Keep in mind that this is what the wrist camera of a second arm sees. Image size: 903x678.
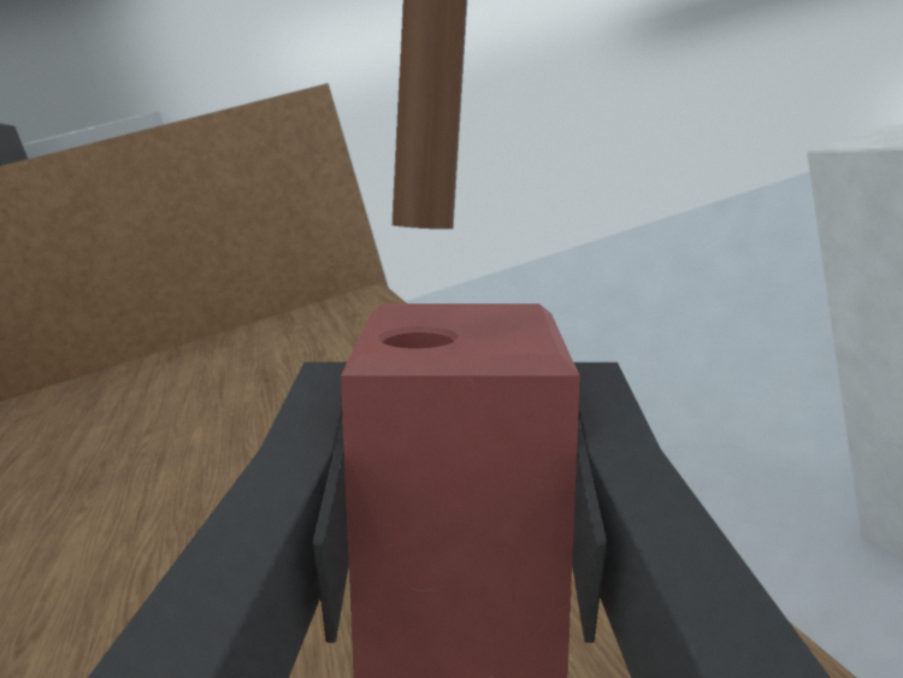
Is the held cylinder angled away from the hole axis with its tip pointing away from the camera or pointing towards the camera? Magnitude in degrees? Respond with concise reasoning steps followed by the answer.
If it were straight, the held cylinder would be seen about 82° from end-on
It's seen about 87° from end-on
Its tail end leans 87 - 82 = 5° away from the camera, so its tip points towards the camera
So: 5° towards

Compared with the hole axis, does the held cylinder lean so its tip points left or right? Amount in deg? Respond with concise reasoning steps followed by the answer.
Tip at (422, 227)
20 mm back along its center line: (431, 67)
If it were straight, that would be at (420, 65)
The difference has a component of 11.2 px right
At about 8.03 px/mm, that's 11.2 / 8.03 = 1.4 mm
Its tail end leans asin(1.4 / 20) = 4° that way, so its tip points left
So: 4° left

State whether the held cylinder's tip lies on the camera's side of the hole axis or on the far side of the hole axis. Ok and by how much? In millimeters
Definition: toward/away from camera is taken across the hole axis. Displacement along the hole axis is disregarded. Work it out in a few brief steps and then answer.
Tip at (422, 227), hole at (418, 337)
Gap along the axis ≈ 16.1 mm
Pushed straight in, it lands at (424, 345)
Its miss has a component of 8.9 px towards the camera
Scale that way ≈ 2.01 px/mm
Offset = 8.9 / 2.01 = 4.4 mm
So: 4.4 mm to the camera's side

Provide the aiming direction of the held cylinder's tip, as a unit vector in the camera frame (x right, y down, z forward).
[-0.06, 0.98, 0.17]

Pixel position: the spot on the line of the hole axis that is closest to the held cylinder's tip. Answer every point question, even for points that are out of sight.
(416, 222)
